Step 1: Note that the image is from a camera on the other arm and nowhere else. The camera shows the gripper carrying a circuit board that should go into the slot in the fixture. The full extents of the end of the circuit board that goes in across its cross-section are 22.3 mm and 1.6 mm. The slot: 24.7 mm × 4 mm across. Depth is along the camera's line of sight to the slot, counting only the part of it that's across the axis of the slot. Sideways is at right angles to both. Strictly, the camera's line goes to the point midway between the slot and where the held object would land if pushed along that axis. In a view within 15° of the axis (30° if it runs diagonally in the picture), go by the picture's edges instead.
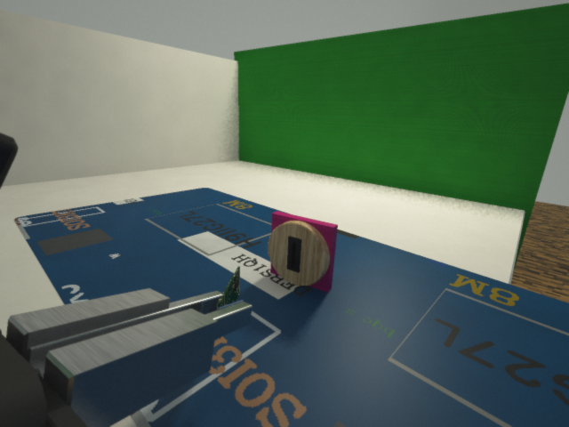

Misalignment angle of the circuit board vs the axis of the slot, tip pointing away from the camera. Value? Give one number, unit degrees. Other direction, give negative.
26
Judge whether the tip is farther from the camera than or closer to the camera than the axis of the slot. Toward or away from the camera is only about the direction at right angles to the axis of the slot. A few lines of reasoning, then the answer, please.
Tip at [239, 279], slot at [293, 254]
Gap along the axis ≈ 67.1 mm
Pushed straight in, it lands at [284, 250]
Its miss has a component of 5.1 px farther from the camera
Scale that way ≈ 0.83 px/mm
Offset = 5.1 / 0.83 = 6.1 mm
So: farther
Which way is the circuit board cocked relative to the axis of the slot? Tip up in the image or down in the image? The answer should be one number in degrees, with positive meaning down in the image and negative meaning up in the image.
-14
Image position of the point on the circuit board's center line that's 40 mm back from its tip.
[227, 304]
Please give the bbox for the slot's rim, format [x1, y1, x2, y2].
[291, 242, 296, 267]
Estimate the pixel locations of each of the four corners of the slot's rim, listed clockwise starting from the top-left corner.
[292, 242], [296, 243], [294, 267], [291, 266]
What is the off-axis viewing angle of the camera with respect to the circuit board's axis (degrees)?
25°
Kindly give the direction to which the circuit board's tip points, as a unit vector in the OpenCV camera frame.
[0.05, -0.18, 0.98]
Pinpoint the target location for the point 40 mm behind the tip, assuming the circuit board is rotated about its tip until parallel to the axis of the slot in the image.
[200, 305]
